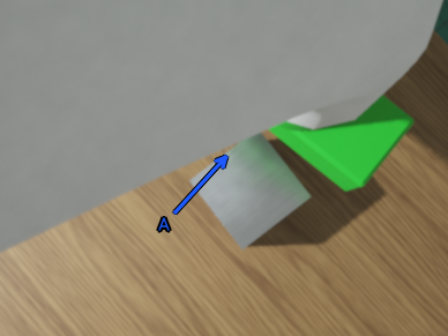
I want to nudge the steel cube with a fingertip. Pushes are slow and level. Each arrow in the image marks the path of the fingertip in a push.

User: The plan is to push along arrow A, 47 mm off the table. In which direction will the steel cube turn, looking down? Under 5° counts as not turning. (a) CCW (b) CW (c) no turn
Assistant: b
